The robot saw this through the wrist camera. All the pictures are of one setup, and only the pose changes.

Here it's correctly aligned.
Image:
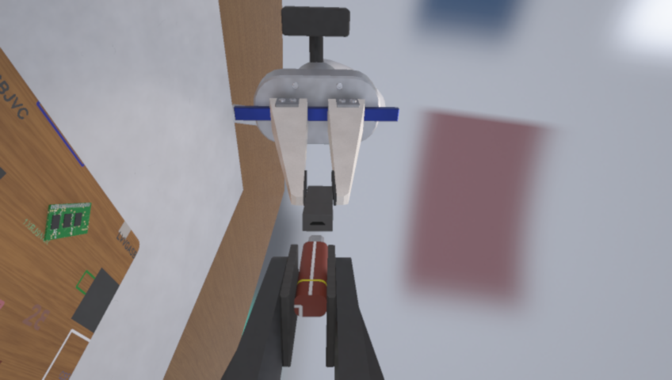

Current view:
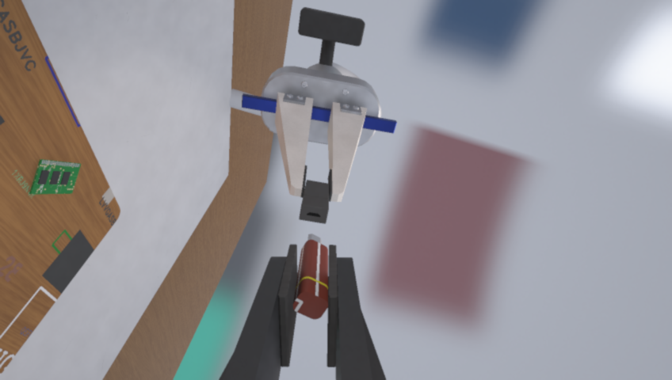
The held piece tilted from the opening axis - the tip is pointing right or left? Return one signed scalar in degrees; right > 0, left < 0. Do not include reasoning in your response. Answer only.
0
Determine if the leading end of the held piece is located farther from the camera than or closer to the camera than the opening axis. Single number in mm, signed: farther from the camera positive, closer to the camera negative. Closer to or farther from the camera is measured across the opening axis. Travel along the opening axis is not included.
-2.7

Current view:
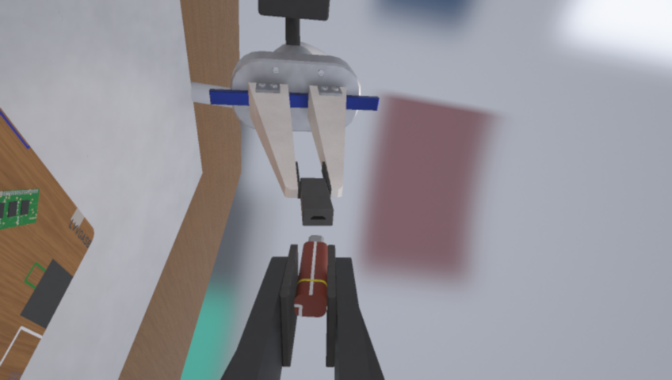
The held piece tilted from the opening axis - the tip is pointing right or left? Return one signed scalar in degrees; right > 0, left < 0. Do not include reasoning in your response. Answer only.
6
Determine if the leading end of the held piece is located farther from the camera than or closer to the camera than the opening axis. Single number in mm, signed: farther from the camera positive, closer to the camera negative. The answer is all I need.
1.3

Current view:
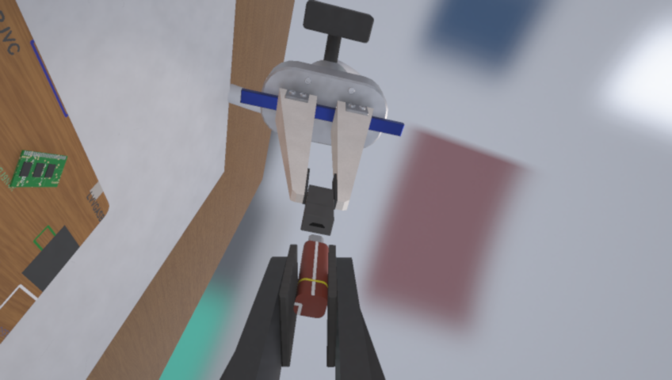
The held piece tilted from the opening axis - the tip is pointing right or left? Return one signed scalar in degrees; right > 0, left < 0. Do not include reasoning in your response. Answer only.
0
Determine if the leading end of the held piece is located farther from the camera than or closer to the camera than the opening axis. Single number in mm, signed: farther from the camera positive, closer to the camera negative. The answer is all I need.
0.0

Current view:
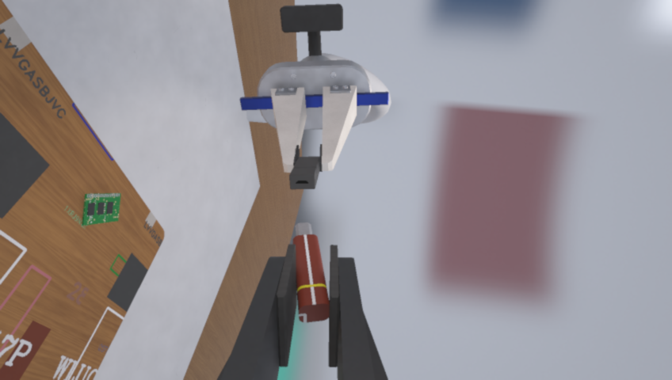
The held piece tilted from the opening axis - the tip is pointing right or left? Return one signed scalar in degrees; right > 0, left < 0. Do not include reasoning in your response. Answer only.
-14

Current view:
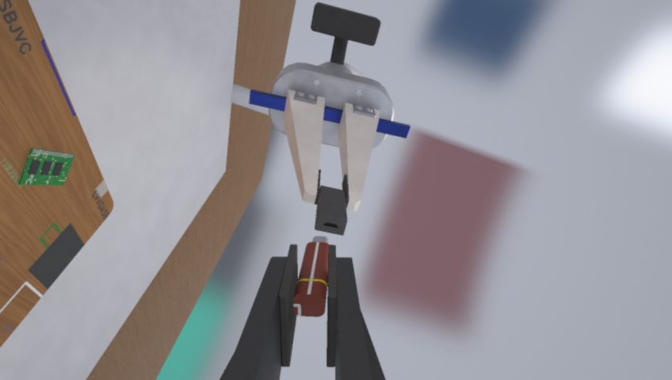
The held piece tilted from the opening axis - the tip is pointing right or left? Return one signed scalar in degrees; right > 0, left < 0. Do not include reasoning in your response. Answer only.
3
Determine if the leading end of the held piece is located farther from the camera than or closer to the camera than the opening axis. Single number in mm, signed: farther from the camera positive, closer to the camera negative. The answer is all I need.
-0.9

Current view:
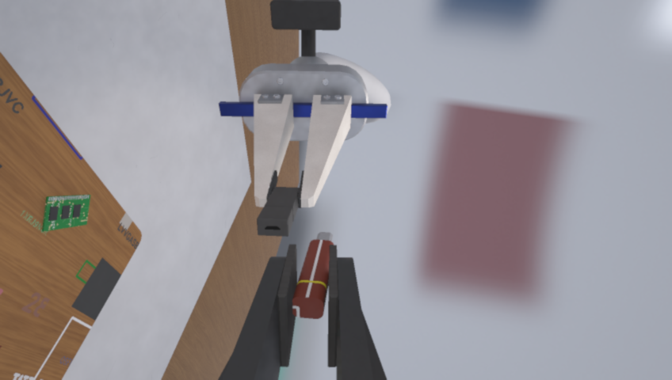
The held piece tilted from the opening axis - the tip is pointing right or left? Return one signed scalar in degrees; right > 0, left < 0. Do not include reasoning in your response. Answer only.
3
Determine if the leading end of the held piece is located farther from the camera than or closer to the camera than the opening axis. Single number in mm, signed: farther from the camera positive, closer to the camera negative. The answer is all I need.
-8.1
